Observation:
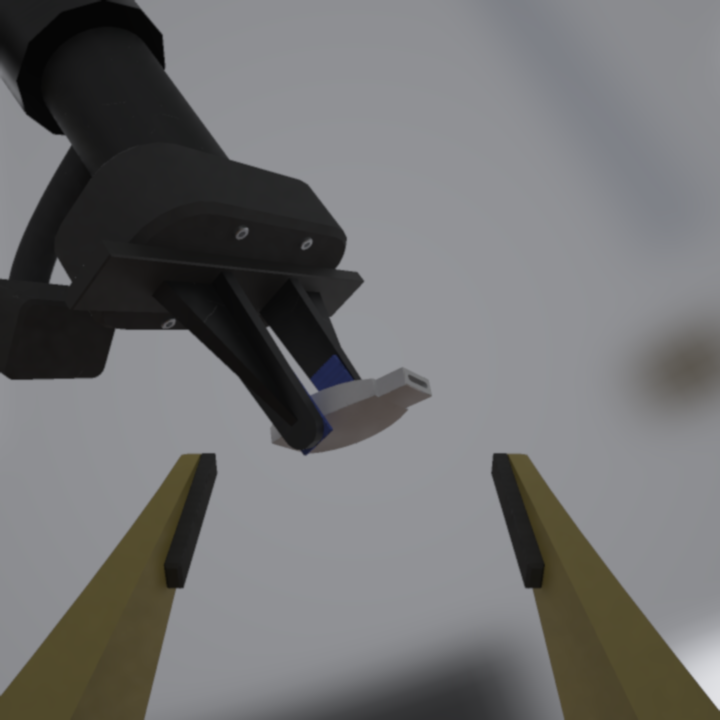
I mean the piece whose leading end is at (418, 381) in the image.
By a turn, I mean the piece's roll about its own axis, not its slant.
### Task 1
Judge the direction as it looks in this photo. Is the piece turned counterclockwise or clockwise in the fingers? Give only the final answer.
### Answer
clockwise

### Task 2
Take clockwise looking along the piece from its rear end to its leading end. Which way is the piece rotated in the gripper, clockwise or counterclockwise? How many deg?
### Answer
20° counterclockwise

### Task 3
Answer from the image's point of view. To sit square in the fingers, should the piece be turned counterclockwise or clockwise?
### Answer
counterclockwise
